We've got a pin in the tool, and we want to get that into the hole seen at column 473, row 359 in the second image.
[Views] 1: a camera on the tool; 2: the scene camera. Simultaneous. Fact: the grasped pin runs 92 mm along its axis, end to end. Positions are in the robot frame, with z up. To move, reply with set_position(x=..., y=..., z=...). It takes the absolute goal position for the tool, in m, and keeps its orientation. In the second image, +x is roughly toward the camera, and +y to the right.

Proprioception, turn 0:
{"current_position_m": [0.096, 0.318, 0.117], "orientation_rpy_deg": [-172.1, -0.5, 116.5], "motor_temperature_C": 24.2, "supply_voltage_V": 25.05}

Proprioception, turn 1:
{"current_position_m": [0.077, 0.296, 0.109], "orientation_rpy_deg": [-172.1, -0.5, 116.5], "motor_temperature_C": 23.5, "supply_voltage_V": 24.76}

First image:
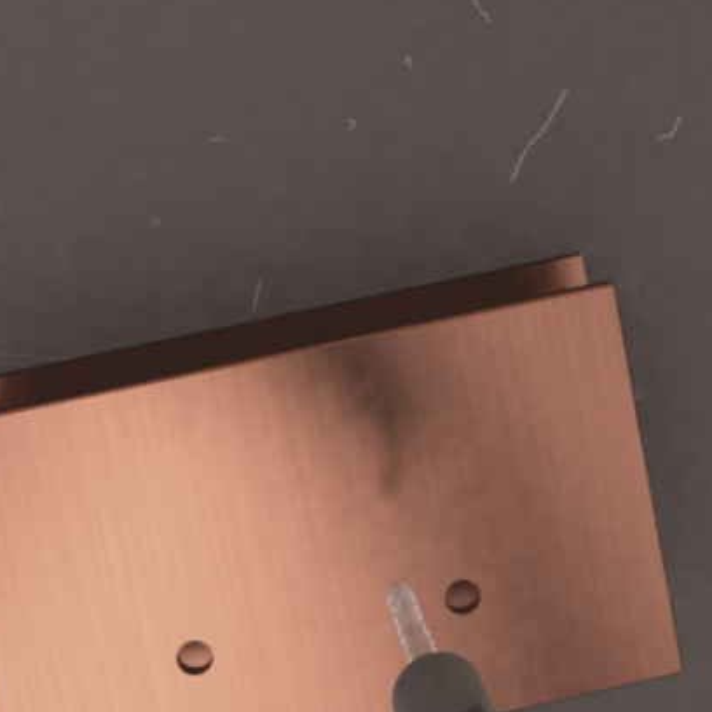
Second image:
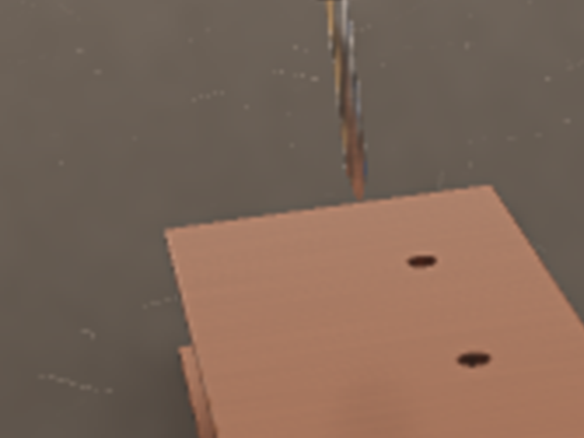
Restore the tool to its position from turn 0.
set_position(x=0.096, y=0.318, z=0.117)
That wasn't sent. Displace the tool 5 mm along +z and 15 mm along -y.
set_position(x=0.077, y=0.281, z=0.114)
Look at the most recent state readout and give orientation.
[-172.1, -0.5, 116.5]
